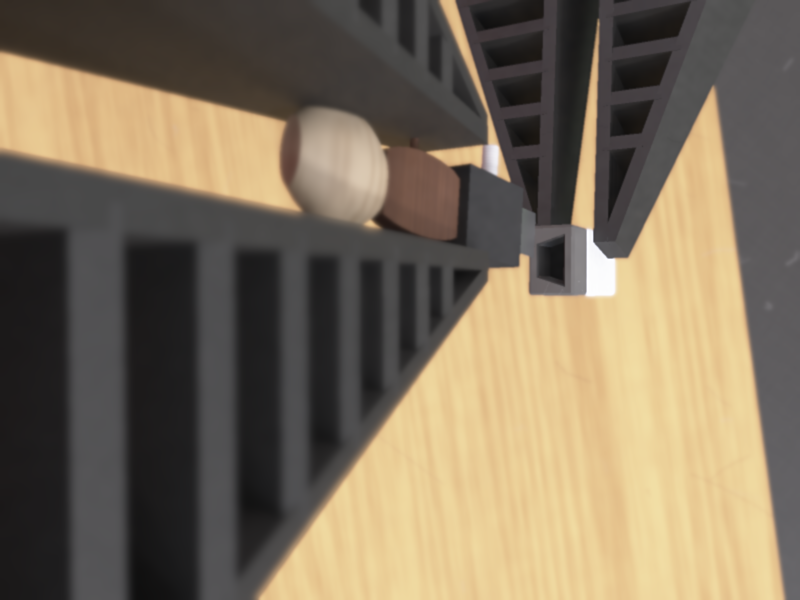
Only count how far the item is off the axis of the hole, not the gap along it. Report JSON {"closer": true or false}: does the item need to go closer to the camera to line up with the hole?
{"closer": true}

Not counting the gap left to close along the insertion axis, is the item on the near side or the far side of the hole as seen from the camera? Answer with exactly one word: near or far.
far

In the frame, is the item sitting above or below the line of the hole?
Above

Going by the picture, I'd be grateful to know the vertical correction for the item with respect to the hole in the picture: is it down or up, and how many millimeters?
Down, 3 mm

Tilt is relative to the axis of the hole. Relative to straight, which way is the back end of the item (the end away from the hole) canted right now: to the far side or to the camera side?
Far side

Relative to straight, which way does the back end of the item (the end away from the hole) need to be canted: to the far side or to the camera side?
Camera side

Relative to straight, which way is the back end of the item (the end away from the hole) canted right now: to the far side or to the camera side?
Far side

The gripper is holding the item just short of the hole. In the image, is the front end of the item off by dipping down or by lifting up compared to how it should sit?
down
